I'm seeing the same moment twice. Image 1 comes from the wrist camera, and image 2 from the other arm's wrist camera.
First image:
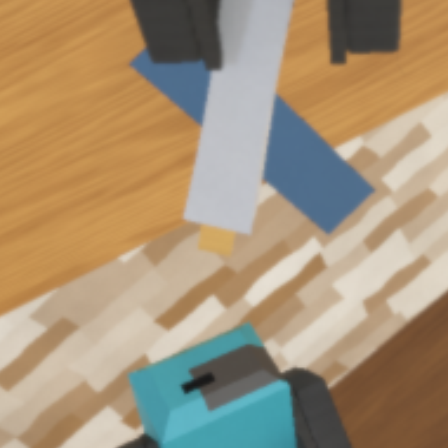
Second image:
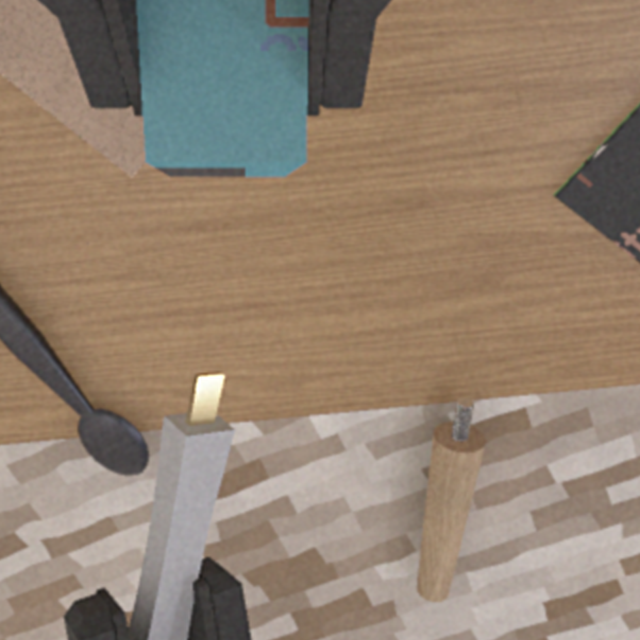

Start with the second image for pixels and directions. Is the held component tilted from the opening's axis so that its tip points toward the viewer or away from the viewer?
Away

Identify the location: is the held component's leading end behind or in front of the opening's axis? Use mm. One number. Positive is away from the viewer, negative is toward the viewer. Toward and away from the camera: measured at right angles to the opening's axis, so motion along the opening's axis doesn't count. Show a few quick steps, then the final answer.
The second image: tip at (209, 374), opening at (243, 171)
The first image: tip at (214, 249), opening at (198, 382)
Let g be the gap along the axis, d the offset away from the second image's camera, and s the offset to the right in the second image
s ≈ -4.7 mm
In the second image it looks 25.4 mm out along the axis: 0.96 g - 0.27 d - 0.01 s = 25.4
In the first image it looks 14.2 mm out along the axis: 0.59 g + 0.79 d - 0.14 s = 14.2
Solving: g = 25.8 mm, d = -2.1 mm
Answer: -2.1

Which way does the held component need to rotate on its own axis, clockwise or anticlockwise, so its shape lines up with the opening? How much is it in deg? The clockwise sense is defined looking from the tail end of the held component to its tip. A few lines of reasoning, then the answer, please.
Across its tip, its midline runs from (196, 375) to (221, 373)
Matched to the opening, that would run from (194, 371) to (224, 376)
So it's rolled about 36° clockwise
Answer: 36 deg anticlockwise

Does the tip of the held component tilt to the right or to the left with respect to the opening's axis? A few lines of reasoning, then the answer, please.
Tip at (209, 374)
30 mm back along its center line: (169, 577)
If it were straight, that would be at (215, 565)
The difference has a component of 45.7 px to the left
At about 7.33 px/mm, that's 45.7 / 7.33 = 6.2 mm
Its tail end leans asin(6.2 / 30) = 12° that way, so its tip points to the right
Answer: Right
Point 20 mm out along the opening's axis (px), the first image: (176, 283)
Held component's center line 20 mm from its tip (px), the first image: (237, 118)
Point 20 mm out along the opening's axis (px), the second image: (245, 324)
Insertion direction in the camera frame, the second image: [0.00, -0.93, -0.37]
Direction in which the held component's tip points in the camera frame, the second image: [0.20, -0.95, -0.26]
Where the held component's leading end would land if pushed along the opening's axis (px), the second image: (203, 177)
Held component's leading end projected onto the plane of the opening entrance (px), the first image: (237, 381)

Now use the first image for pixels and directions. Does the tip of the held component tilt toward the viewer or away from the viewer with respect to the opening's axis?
Away
